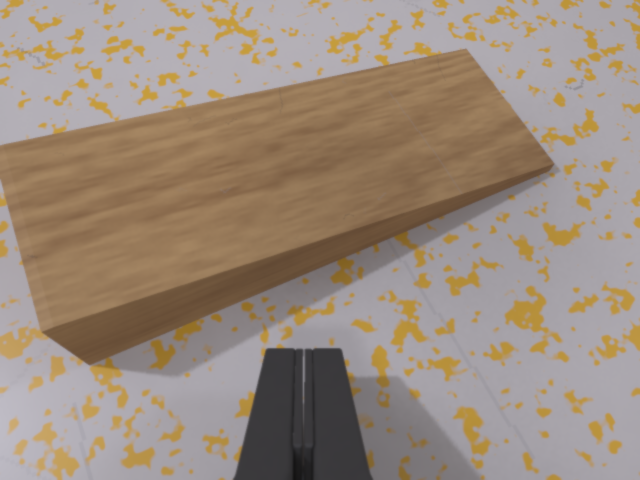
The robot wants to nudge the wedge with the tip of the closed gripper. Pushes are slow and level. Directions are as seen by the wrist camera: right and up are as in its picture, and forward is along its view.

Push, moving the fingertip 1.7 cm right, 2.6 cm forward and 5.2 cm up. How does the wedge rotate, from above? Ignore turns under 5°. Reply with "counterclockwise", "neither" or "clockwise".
counterclockwise

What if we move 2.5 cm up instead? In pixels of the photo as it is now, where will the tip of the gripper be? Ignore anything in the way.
[306, 251]

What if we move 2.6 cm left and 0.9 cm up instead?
[159, 342]

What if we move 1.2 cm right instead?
[372, 393]
